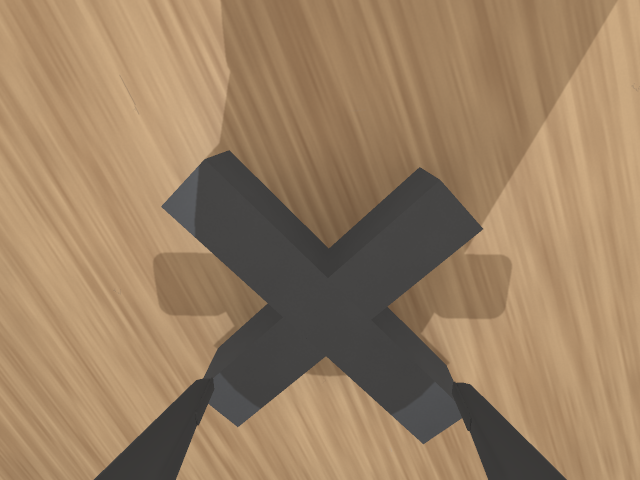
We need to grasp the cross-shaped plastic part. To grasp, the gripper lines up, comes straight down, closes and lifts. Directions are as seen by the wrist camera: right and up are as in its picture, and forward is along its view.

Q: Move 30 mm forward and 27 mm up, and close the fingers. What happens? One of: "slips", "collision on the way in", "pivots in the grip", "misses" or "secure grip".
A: secure grip

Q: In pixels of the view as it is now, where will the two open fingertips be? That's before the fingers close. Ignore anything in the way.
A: (234, 290) and (427, 291)

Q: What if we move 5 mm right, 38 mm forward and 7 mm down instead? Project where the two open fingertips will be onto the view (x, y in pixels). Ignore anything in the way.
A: (249, 366) and (432, 369)

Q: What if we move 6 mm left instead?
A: (196, 383) and (434, 387)

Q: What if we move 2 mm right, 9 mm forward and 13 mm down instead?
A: (226, 410) and (449, 414)

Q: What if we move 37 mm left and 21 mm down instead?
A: (103, 445) and (339, 450)
